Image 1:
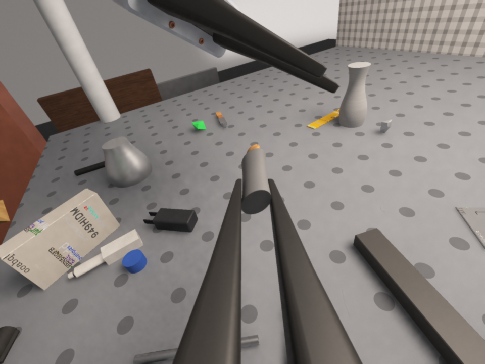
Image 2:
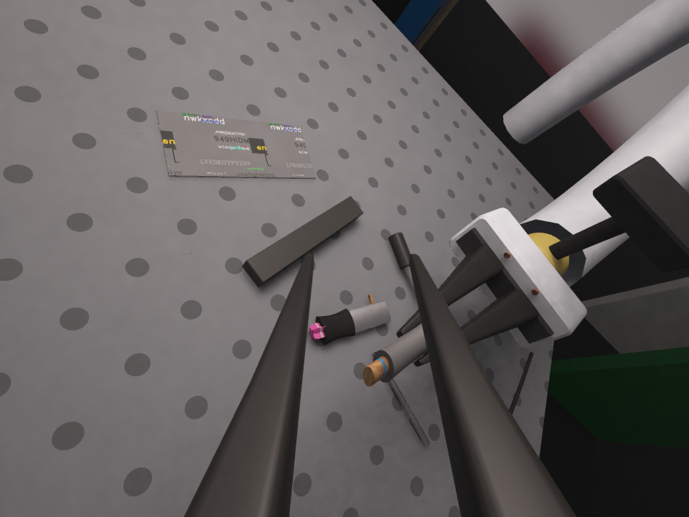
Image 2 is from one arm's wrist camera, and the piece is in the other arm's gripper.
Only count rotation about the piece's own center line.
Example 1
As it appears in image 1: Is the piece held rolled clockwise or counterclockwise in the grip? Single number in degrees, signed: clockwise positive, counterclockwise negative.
+31.2

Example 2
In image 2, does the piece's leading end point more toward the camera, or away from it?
Toward

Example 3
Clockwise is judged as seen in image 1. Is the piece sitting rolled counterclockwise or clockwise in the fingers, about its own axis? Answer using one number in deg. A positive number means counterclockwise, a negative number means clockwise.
-31.2

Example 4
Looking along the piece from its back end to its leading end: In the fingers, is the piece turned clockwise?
Yes

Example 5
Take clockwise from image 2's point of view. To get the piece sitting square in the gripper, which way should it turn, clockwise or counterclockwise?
Clockwise
